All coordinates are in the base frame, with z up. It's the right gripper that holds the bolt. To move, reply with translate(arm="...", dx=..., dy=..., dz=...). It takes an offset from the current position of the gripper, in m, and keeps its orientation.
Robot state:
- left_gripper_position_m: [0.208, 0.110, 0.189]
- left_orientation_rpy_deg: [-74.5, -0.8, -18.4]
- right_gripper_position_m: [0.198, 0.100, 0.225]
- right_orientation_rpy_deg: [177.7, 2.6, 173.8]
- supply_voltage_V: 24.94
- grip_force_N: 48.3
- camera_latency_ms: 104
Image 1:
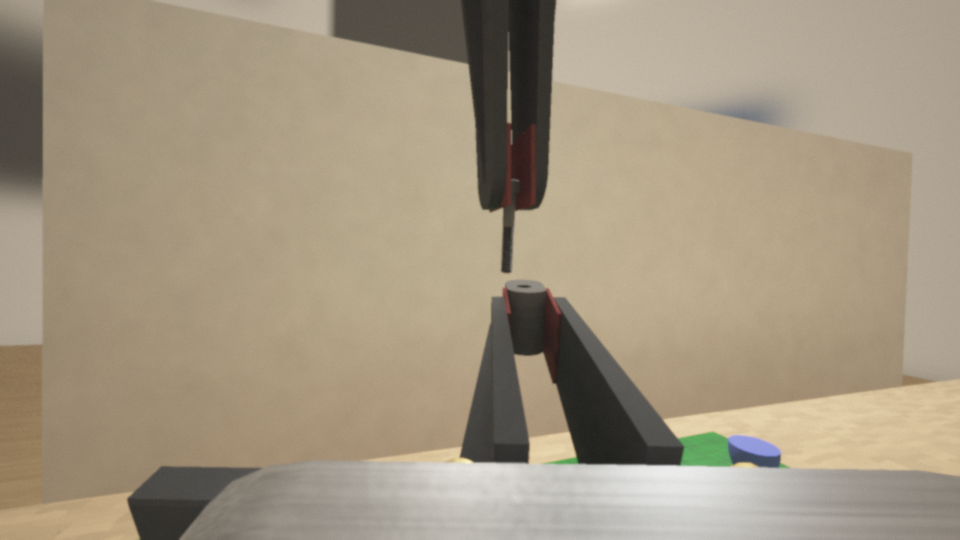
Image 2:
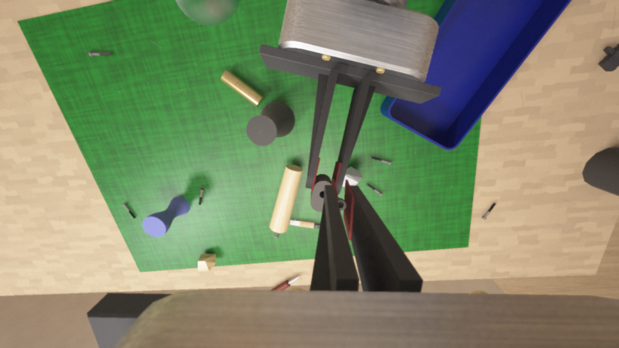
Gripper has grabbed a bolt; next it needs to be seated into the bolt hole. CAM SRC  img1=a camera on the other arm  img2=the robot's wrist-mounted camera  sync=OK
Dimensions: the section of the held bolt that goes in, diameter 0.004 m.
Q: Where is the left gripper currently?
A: [0.208, 0.110, 0.189]
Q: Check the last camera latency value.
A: 104 ms
